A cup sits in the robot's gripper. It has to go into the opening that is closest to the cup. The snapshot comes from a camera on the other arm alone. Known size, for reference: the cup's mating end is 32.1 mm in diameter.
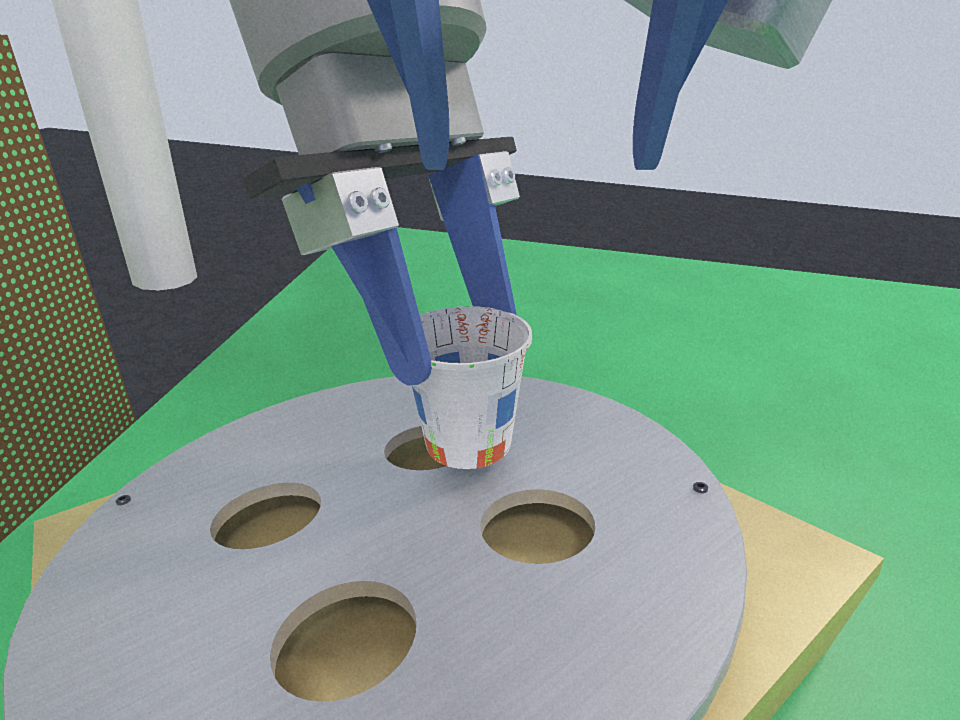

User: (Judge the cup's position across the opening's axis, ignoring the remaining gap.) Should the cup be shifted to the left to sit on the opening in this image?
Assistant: Yes

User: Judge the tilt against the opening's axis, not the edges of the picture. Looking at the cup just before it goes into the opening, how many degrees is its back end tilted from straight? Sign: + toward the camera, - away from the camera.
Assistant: +7°

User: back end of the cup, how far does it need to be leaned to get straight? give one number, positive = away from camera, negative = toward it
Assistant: +7°

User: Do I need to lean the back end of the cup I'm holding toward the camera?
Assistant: No.

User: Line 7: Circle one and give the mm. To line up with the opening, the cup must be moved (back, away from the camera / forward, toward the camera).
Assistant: Back, away from the camera, 15.7 mm

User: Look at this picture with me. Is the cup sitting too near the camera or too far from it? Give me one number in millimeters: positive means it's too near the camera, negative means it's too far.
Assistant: +15.7 mm

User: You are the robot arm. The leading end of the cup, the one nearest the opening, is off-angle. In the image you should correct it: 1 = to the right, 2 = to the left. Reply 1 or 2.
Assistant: 1

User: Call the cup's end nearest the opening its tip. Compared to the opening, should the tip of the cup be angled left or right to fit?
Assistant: Right.

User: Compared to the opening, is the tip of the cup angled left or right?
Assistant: Left.
